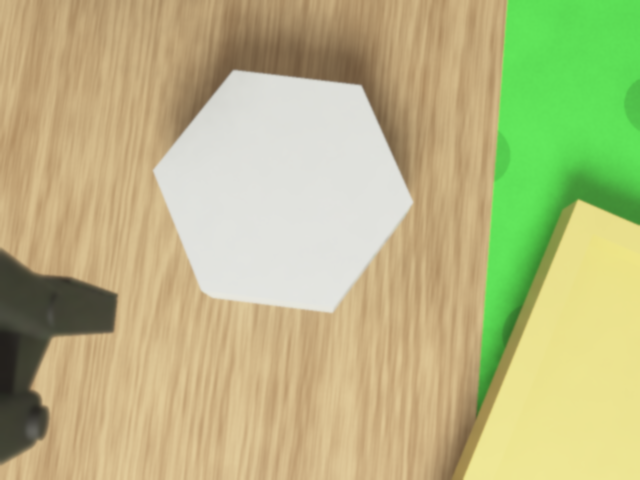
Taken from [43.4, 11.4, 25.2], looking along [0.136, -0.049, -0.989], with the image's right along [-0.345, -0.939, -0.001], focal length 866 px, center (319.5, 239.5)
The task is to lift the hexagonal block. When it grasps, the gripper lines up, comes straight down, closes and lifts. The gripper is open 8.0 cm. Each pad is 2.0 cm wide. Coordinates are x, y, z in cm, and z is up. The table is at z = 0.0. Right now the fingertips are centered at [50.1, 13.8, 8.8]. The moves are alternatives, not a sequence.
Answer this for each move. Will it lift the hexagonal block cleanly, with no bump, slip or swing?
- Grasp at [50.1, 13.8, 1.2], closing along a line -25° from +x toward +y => No
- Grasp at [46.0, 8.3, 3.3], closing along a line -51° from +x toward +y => No
